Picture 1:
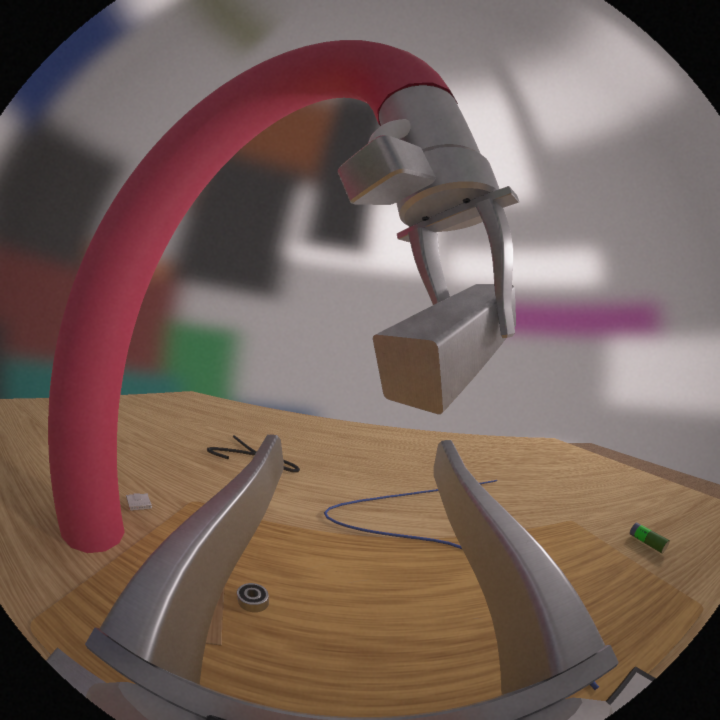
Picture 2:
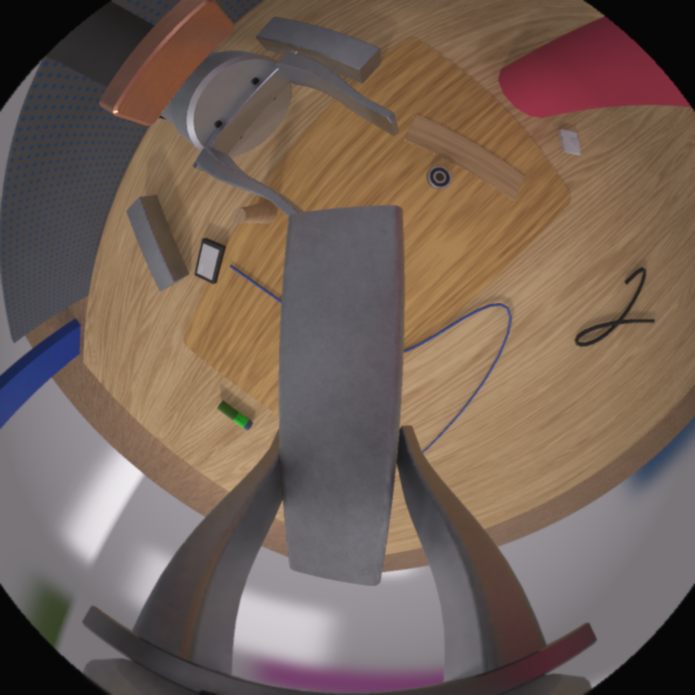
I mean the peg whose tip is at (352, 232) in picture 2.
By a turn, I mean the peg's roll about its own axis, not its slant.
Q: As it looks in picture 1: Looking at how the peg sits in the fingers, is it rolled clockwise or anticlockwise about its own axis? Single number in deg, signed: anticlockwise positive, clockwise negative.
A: -12
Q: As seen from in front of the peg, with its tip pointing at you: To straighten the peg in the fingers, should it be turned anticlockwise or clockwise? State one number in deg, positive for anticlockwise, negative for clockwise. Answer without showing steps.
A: 12
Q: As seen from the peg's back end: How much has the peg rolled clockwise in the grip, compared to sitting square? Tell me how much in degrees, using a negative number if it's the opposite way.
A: -12
